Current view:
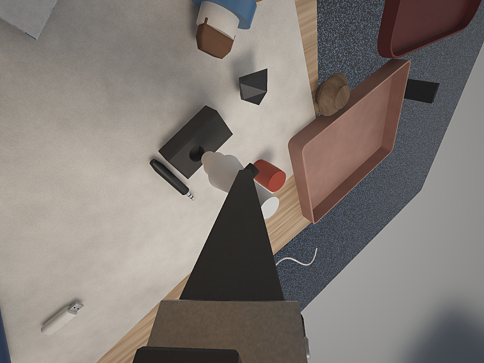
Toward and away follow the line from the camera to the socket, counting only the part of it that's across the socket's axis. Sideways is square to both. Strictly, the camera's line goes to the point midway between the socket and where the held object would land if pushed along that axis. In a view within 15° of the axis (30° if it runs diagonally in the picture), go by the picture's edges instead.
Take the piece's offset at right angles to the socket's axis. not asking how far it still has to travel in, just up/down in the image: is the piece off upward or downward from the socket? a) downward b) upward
b
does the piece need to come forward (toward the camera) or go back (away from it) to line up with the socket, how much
back, 1.7 mm
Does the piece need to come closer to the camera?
No.
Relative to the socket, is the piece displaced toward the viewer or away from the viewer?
Toward the viewer
